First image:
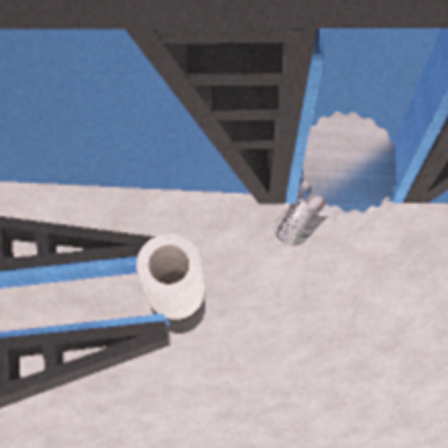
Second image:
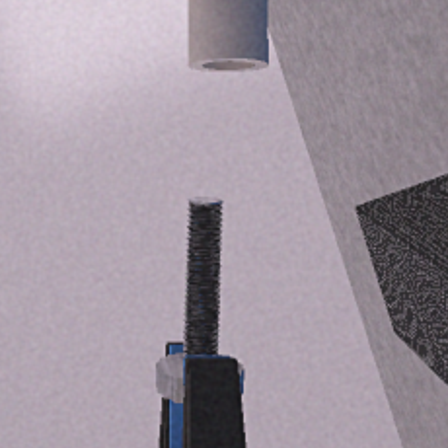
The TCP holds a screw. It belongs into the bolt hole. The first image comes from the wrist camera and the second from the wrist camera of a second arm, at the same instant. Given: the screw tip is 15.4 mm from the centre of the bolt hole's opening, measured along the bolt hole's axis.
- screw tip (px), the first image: (290, 230)
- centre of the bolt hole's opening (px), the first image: (168, 264)
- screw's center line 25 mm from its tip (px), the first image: (347, 165)
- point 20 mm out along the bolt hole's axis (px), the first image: (159, 224)
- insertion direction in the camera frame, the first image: [-0.02, 0.22, 0.97]
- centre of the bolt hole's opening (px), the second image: (228, 65)
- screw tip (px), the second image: (205, 199)
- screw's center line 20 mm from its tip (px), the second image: (200, 345)
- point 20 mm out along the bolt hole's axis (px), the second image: (230, 234)
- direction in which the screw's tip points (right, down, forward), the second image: [0.03, -1.00, -0.01]
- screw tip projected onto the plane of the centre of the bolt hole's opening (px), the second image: (204, 87)
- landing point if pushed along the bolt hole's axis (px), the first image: (285, 260)
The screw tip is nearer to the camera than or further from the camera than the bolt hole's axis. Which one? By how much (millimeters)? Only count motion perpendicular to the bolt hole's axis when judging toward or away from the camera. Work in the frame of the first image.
further, 0.3 mm
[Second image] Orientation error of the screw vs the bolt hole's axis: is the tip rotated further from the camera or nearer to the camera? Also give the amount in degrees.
nearer, 11.1 degrees
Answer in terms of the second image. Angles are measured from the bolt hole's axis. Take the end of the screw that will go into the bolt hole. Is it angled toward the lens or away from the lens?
Toward the lens
